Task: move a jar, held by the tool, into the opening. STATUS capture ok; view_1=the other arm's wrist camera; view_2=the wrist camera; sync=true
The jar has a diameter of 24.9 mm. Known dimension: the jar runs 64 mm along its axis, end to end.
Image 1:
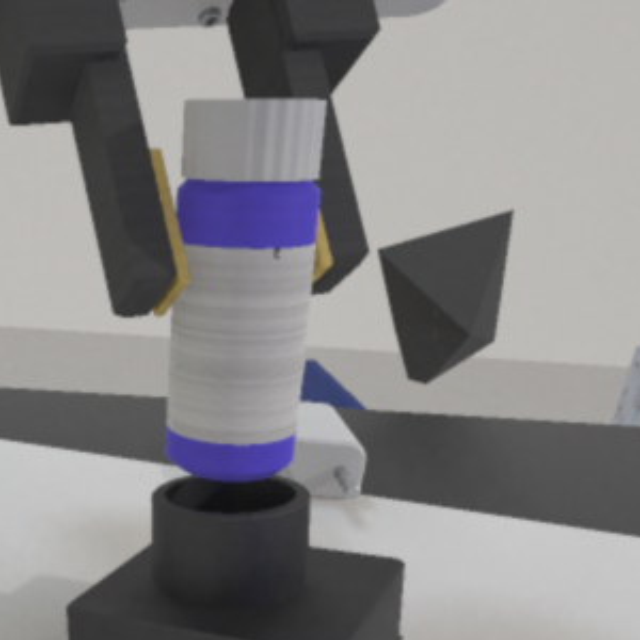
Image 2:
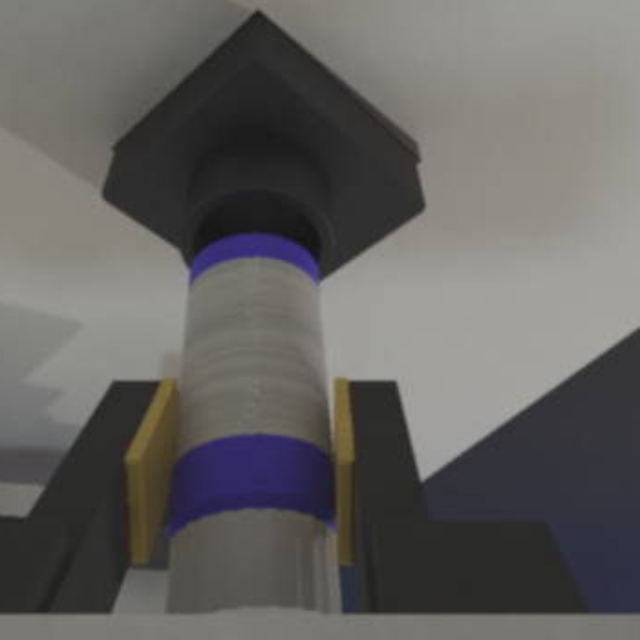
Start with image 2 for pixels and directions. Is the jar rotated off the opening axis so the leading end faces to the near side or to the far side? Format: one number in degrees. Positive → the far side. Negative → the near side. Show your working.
If it were straight, the jar would be seen about 45° from end-on
It's seen about 49° from end-on
Its rear end leans 49 - 45 = 4° to the far side, so its leading end points to the near side
So: -4
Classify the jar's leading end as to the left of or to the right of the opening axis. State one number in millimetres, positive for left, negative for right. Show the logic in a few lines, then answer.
Leading end at (254, 270), opening at (257, 248)
Gap along the axis ≈ 6.2 mm
Pushed straight in, it lands at (255, 248)
Its miss has a component of 1.9 px left
Scale that way ≈ 4.95 px/mm
Offset = 1.9 / 4.95 = 0.4 mm
So: +0.4
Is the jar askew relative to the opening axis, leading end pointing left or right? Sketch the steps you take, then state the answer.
Leading end at (254, 270)
50 mm back along its center line: (254, 529)
If it were straight, that would be at (240, 518)
The difference has a component of 14.3 px right
At about 6.94 px/mm, that's 14.3 / 6.94 = 2.1 mm
Its rear end leans asin(2.1 / 50) = 2° that way, so its leading end points left
So: left
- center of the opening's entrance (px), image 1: (229, 492)
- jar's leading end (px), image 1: (228, 463)
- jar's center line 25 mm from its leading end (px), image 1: (237, 335)
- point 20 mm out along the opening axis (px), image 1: (230, 393)
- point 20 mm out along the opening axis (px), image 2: (253, 324)
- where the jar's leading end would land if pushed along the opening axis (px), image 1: (228, 493)
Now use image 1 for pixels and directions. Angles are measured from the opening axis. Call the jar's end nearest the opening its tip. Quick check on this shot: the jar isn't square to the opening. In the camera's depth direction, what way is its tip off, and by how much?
Away from the camera, 3°
